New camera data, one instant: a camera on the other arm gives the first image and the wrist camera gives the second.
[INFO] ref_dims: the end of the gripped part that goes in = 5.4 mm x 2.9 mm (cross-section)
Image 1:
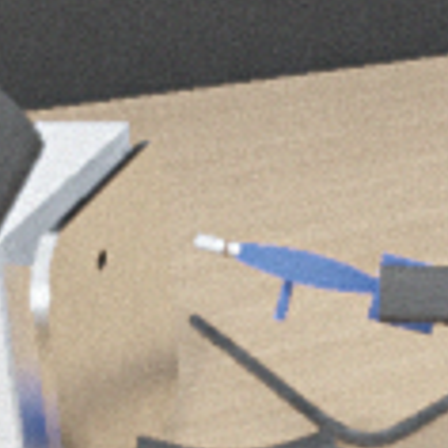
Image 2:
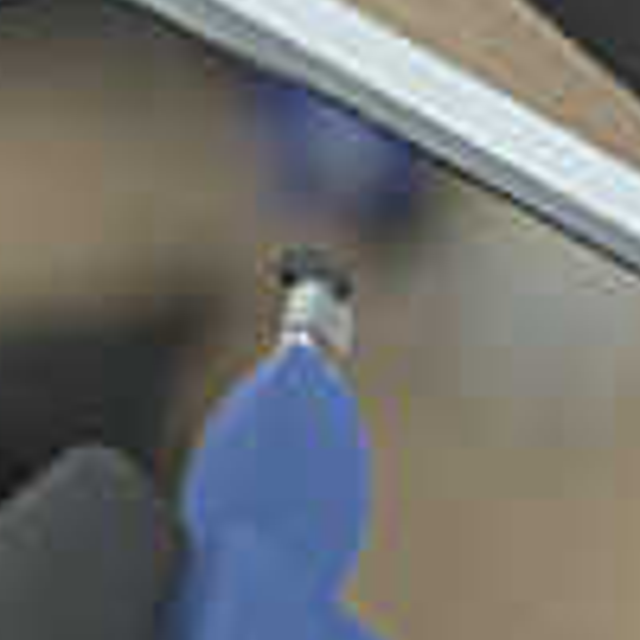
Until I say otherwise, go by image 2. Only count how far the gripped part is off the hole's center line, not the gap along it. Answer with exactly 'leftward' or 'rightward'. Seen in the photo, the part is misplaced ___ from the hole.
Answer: rightward
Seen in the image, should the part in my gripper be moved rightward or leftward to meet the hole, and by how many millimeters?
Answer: Leftward, 1 mm
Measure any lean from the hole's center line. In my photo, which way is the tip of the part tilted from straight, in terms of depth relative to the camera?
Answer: Toward the camera
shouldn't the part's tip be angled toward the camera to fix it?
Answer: no
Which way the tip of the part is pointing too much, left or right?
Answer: It points too much to the right.
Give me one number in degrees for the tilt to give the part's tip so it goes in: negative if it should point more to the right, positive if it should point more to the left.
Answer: +3°
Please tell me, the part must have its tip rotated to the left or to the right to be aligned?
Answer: To the left.
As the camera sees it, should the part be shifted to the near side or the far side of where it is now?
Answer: the far side
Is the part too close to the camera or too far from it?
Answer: Too close
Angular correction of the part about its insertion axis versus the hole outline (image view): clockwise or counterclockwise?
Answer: counterclockwise
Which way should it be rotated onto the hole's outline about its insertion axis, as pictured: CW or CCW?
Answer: CCW
